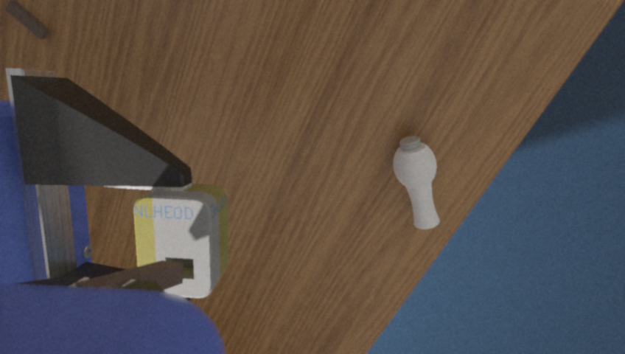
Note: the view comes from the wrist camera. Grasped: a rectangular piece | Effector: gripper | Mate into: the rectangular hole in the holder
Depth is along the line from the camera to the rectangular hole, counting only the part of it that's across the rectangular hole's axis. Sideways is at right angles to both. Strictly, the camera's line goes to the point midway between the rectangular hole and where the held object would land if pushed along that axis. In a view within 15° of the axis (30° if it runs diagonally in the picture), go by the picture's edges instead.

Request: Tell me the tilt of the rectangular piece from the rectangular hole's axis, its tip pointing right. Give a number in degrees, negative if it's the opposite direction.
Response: 21

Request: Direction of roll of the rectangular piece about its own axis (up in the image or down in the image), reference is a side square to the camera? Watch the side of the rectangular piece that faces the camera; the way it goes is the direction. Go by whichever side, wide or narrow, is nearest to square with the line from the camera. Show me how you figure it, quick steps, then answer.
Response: Across its tip, its midline runs from (172,281) to (173,261)
Square to the camera, that would run from (175,281) to (170,261)
So it's rolled about 21° down in the image
Answer: Down

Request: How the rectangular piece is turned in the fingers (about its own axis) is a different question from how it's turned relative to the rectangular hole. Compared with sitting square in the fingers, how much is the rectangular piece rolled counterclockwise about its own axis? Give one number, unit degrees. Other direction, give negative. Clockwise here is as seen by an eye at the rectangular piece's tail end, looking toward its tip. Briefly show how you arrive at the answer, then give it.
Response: Across its tip, its midline runs from (172,281) to (173,261)
Square in the fingers, that would run from (172,281) to (173,261)
So it's rolled about 0°
Answer: 0
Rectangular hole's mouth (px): (179,268)
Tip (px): (173,271)
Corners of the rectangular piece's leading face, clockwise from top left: (162,260), (184,263), (183,283), (162,279)
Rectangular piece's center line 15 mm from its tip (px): (130,284)
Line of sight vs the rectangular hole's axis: 34°
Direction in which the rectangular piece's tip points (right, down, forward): [0.37, 0.02, 0.93]

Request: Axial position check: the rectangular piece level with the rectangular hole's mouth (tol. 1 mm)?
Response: No
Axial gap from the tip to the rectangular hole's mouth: 5.5 mm
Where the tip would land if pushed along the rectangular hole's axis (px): (180,263)
